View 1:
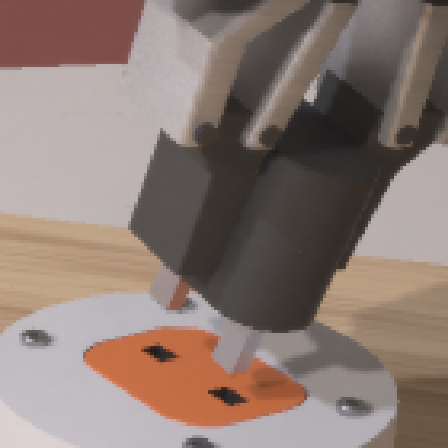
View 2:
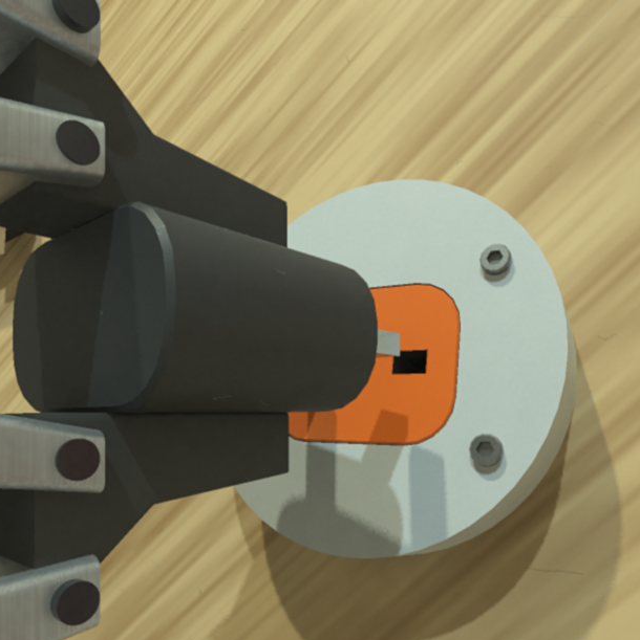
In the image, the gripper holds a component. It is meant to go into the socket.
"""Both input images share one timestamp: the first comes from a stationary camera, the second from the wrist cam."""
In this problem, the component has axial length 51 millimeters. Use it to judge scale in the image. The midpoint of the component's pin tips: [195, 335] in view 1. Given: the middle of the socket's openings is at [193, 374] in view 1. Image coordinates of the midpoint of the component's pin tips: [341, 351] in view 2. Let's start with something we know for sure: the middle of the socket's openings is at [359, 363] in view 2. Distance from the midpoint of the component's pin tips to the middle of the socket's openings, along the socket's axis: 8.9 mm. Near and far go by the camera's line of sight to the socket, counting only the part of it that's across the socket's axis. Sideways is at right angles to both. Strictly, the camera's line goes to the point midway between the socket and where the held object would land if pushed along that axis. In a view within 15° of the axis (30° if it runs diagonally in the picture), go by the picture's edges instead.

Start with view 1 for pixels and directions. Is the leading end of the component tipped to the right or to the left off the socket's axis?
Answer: left
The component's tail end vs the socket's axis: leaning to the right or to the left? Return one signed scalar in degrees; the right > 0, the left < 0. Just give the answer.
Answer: 17
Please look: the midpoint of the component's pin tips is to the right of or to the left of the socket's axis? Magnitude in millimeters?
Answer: 0 mm
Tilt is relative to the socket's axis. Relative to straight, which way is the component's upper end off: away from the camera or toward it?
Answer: Its upper end is off toward the camera.
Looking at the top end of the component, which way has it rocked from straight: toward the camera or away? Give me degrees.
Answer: Toward the camera, 3°
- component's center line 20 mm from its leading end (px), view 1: [231, 253]
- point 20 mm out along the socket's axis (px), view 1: [199, 285]
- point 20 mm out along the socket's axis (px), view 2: [311, 333]
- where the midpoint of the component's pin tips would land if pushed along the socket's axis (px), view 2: [360, 363]
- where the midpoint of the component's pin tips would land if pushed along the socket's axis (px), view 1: [192, 374]
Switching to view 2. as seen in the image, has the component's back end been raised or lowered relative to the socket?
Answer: it's been lowered.
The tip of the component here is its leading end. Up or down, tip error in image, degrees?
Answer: Up 16°
